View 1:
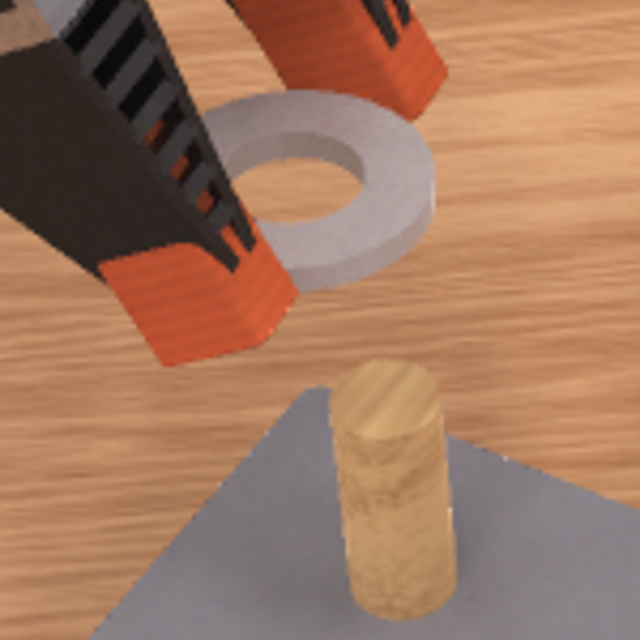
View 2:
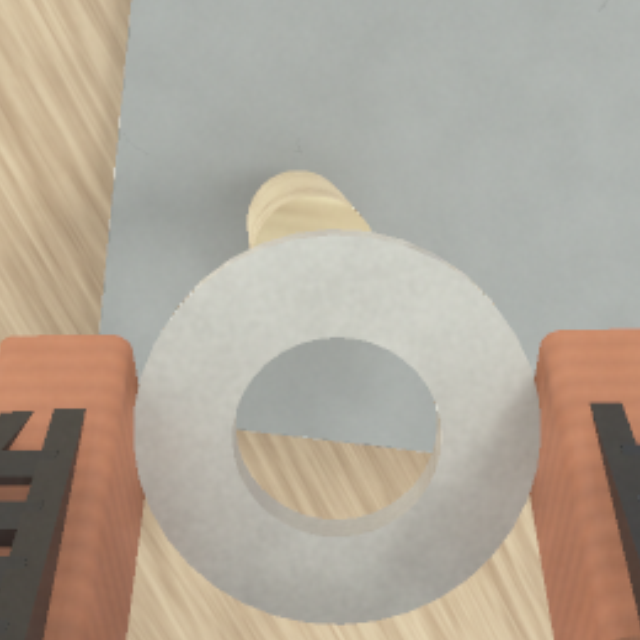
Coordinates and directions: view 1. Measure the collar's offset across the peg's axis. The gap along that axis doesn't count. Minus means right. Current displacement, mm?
8 mm

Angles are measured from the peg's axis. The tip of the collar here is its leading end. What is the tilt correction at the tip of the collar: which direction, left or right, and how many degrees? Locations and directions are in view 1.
Right, 2°

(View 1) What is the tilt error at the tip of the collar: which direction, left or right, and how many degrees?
Left, 2°

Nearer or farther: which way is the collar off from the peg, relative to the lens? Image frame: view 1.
Farther

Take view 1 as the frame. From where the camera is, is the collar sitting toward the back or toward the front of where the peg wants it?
back

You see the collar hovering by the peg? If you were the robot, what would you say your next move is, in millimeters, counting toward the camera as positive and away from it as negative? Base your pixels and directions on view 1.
+5 mm

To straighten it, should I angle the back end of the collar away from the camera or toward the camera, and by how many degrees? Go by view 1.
Toward the camera, 4 degrees
